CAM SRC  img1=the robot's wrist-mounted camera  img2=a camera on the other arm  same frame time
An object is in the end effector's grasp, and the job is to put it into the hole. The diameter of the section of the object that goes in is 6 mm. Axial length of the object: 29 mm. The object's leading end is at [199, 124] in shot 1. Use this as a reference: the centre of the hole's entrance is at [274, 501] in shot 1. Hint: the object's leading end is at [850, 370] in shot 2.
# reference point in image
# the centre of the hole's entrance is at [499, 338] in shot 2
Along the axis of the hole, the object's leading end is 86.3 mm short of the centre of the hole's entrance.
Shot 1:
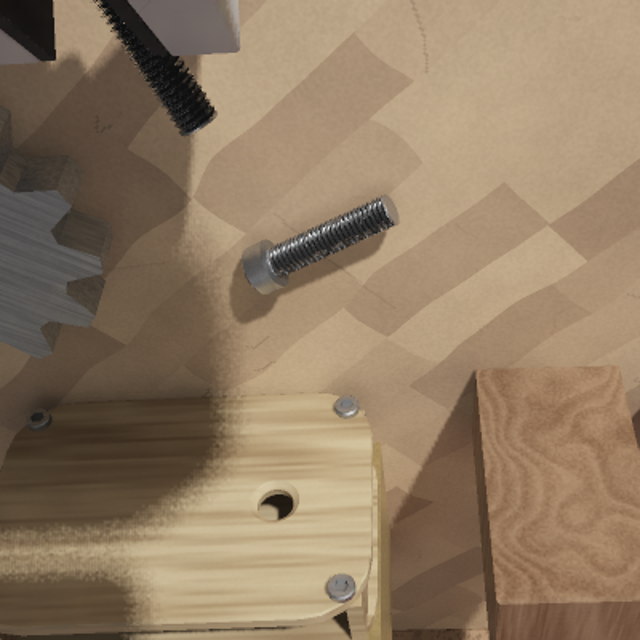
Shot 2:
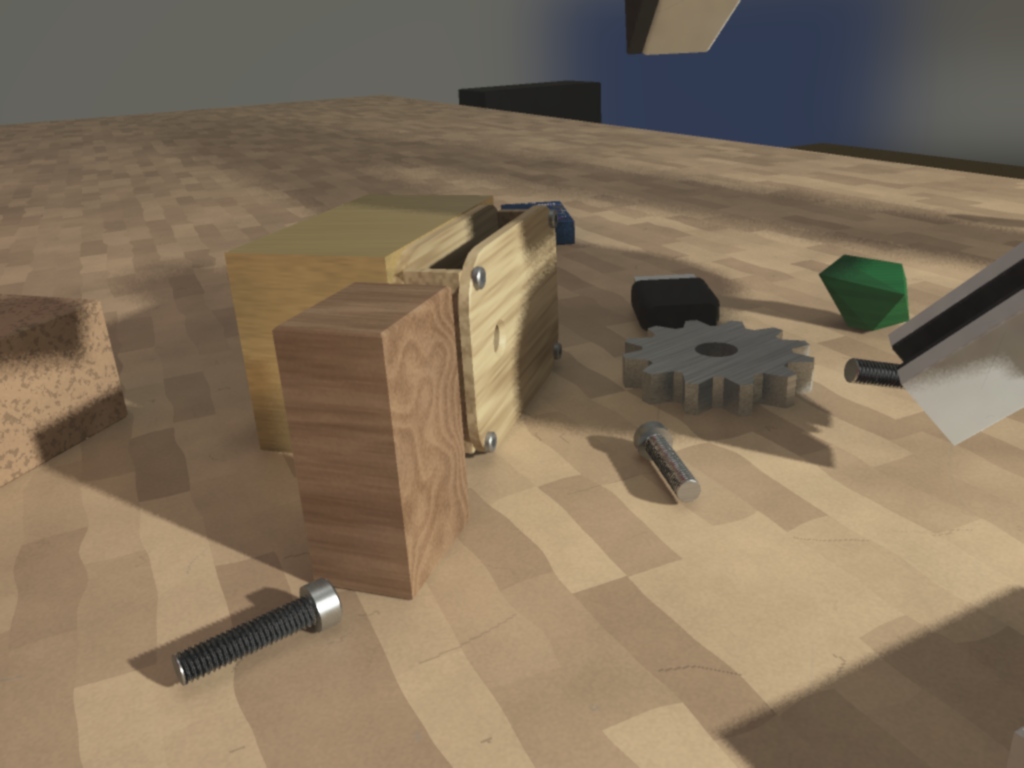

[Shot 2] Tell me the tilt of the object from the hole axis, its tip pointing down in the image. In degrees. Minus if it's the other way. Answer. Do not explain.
-4
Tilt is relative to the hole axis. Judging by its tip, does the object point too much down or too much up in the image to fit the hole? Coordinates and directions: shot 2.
up
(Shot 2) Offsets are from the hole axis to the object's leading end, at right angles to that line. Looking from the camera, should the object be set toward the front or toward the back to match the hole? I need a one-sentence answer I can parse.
It should be set toward the back.
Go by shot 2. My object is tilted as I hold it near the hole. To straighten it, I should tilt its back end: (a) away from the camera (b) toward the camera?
b
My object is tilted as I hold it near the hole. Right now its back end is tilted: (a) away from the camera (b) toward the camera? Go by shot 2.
a
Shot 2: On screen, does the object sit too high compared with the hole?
No
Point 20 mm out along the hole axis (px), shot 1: [258, 441]
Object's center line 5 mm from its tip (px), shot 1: [177, 90]
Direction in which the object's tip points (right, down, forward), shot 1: [0.46, 0.72, 0.51]
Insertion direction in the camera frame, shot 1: [0.05, 0.65, 0.76]
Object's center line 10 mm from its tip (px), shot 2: [889, 375]
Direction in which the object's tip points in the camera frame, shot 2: [-0.97, -0.11, -0.20]
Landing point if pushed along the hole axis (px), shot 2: [496, 349]
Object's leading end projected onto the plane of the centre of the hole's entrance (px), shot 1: [290, 493]
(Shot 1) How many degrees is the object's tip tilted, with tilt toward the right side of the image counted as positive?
20°
